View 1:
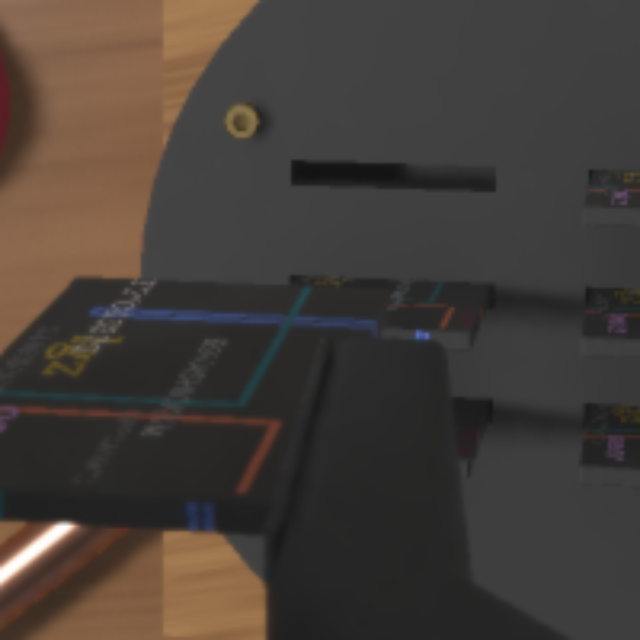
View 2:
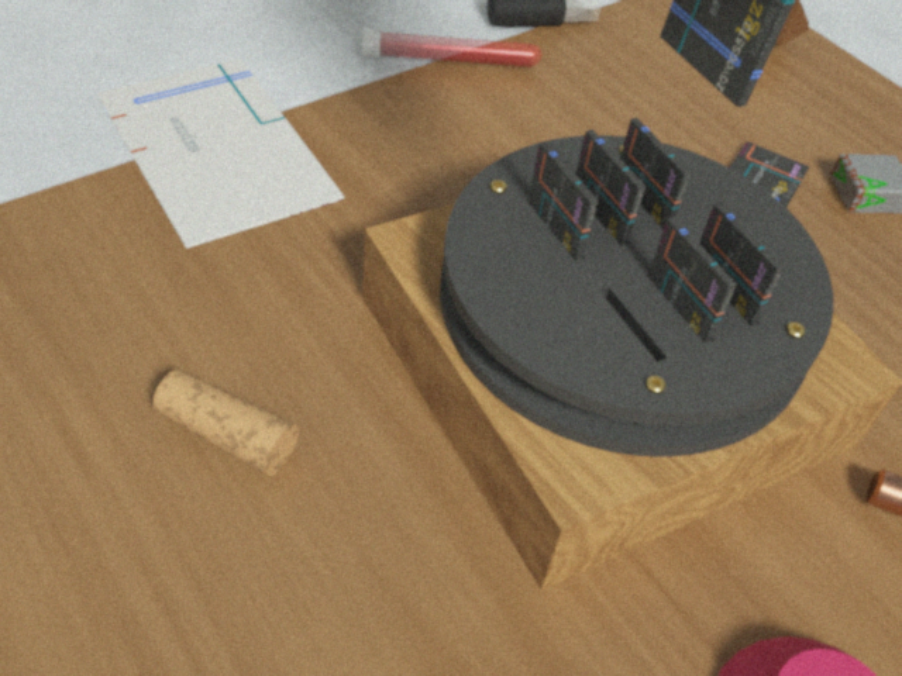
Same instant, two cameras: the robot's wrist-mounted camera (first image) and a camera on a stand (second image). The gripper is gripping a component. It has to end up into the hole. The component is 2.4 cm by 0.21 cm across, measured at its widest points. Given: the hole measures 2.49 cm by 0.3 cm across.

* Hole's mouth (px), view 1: (392, 176)
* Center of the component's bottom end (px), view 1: (232, 295)
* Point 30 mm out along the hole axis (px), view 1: (341, 230)
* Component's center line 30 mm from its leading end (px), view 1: (95, 492)
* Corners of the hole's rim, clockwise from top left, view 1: (290, 160), (495, 166), (495, 191), (290, 185)
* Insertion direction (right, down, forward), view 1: [0.11, -0.06, 0.99]
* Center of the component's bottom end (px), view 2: (700, 70)
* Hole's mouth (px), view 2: (632, 323)
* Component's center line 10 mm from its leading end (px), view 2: (721, 21)
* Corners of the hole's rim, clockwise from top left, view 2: (598, 290), (609, 286), (667, 358), (657, 362)
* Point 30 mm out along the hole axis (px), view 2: (663, 231)
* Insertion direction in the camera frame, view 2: [-0.09, 0.65, 0.75]
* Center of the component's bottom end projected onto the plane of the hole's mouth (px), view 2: (617, 328)
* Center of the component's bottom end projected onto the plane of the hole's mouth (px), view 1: (394, 140)
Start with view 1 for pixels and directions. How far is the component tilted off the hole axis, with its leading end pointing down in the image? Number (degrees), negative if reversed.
-7
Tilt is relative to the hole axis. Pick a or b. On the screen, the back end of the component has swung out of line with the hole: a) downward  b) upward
a
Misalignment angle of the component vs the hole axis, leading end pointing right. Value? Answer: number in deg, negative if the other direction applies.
0
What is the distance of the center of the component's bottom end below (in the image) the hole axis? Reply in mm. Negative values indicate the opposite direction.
-4
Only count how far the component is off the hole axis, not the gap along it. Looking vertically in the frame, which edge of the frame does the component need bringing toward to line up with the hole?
The bottom edge
